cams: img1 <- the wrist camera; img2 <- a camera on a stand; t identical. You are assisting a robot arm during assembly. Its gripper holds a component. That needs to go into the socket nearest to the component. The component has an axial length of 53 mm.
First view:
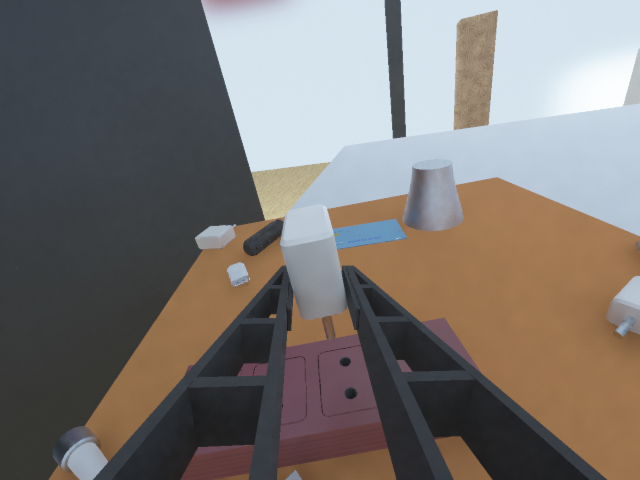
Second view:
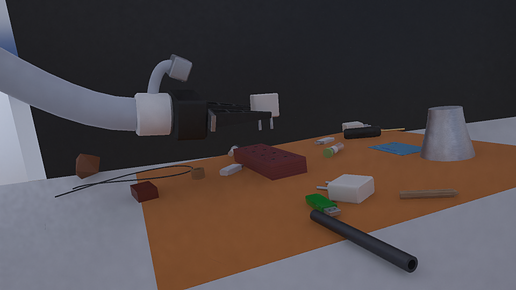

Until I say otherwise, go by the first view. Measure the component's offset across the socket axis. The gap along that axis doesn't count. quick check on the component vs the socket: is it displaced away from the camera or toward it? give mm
away from the camera, 2.4 mm
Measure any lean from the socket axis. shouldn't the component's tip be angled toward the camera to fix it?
no
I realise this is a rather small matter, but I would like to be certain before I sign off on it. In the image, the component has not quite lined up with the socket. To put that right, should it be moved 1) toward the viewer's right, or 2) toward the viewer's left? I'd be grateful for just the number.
1
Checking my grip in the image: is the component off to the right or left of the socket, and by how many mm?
Left, 3.5 mm
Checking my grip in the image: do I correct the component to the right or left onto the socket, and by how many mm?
Right, 3.5 mm
